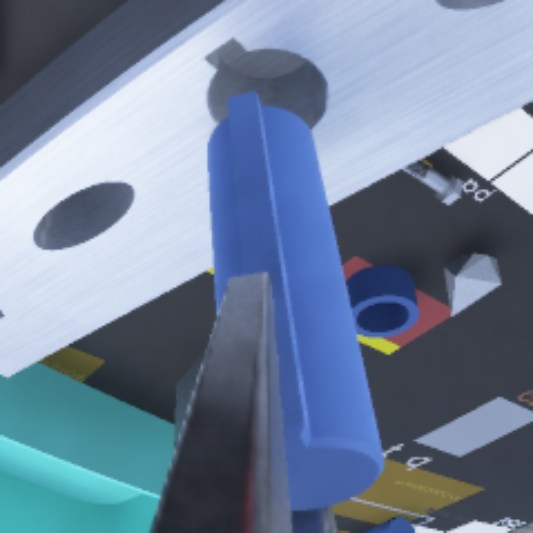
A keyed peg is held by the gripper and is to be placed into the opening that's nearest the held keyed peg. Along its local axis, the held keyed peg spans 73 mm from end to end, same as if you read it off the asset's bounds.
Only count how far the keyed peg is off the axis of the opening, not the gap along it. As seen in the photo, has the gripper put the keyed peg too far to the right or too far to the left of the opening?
It has put it too far to the left.
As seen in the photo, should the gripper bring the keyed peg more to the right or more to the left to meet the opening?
It should bring it more to the right.
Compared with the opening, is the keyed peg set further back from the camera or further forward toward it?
Further back
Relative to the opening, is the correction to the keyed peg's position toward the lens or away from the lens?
Toward the lens
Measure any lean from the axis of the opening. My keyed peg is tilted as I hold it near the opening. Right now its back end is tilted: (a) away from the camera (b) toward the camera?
b
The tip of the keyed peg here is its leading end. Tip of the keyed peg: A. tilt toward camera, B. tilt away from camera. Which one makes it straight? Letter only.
A
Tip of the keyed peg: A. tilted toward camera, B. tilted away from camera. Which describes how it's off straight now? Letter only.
B
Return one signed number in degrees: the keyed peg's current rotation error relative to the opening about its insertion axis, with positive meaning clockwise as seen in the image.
23
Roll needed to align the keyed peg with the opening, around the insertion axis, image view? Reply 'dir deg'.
ccw 23
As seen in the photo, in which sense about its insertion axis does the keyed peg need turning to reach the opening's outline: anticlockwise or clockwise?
anticlockwise
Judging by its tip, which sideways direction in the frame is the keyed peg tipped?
Left
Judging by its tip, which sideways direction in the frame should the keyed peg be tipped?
Right
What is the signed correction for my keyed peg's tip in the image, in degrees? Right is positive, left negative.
4°
